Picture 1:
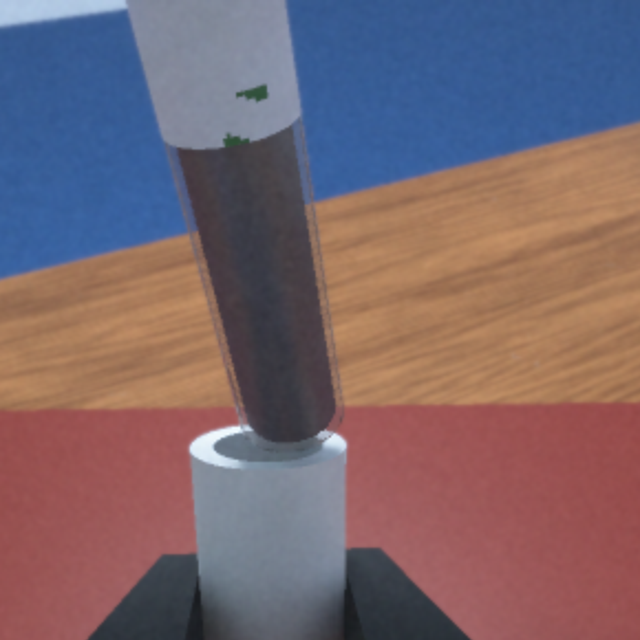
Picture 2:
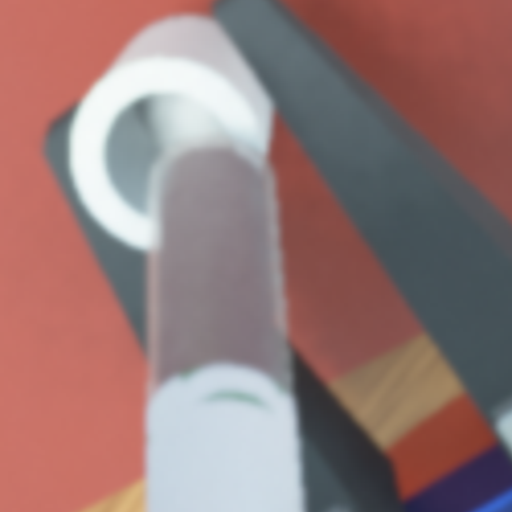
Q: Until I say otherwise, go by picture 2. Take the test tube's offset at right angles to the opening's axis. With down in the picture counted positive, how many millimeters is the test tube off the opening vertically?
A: 1.5 mm

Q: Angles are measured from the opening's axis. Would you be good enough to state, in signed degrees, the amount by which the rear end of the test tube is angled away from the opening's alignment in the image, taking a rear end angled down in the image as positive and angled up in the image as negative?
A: +23°

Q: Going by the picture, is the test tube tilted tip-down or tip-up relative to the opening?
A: tip-up

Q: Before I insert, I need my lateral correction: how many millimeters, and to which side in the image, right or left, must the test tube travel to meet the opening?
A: 4.9 mm, left

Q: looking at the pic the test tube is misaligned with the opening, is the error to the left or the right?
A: to the right

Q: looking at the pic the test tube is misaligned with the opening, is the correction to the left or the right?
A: to the left

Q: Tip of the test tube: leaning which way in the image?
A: Left

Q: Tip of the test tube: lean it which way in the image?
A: Right
